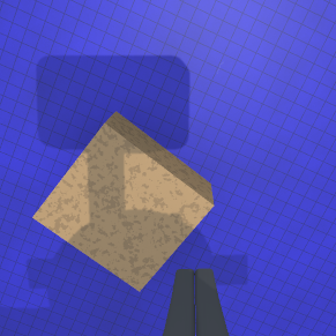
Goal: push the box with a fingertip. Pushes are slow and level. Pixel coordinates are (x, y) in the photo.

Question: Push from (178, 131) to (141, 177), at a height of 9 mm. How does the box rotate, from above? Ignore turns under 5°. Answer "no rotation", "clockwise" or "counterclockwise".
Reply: no rotation
